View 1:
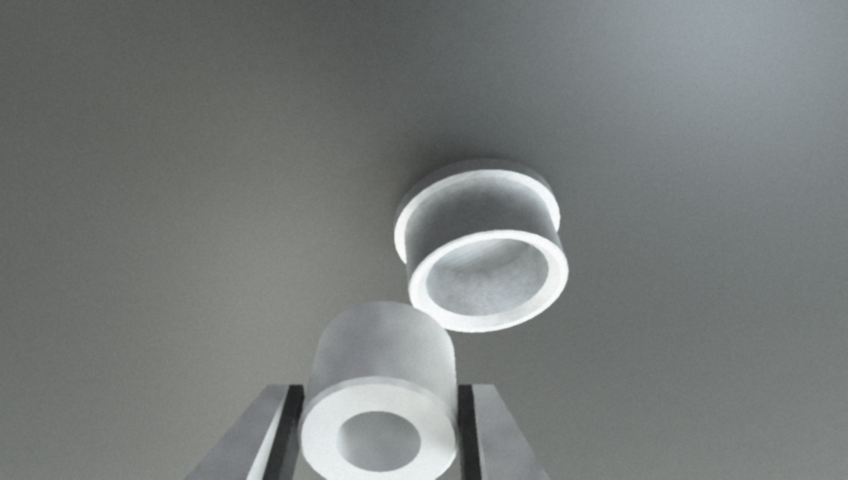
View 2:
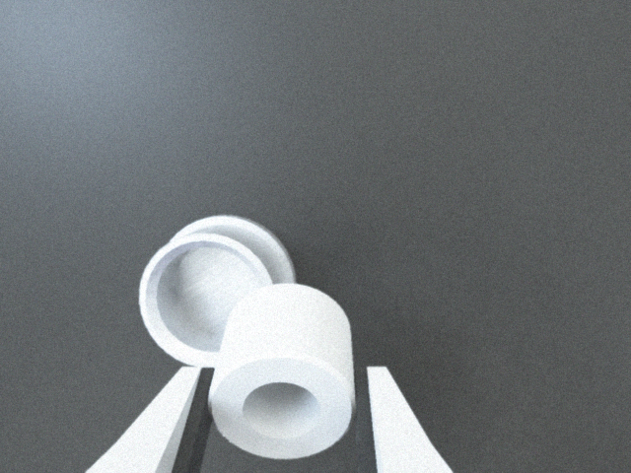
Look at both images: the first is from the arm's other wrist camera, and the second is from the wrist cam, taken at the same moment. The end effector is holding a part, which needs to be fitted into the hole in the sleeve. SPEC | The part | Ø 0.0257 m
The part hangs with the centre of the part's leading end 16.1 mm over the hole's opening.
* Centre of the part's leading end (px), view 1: [385, 357]
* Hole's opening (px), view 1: [488, 287]
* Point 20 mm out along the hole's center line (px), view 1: [506, 370]
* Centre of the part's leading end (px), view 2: [288, 335]
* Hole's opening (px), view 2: [206, 303]
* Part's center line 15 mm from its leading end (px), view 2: [283, 388]
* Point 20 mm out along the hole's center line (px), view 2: [175, 331]
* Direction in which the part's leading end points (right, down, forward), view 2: [0.00, -0.47, 0.88]
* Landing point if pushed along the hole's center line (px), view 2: [299, 312]
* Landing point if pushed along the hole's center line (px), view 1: [381, 290]

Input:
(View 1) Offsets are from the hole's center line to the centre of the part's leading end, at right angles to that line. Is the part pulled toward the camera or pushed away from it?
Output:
pulled

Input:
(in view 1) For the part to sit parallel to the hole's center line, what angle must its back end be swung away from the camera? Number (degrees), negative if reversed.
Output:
19

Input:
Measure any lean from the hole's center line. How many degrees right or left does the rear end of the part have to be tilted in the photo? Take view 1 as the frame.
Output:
3° right.

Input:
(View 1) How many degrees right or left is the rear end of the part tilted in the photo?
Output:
3° left.

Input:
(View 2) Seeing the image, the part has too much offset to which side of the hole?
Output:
The right

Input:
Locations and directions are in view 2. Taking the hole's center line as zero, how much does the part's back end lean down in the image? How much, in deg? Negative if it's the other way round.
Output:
19
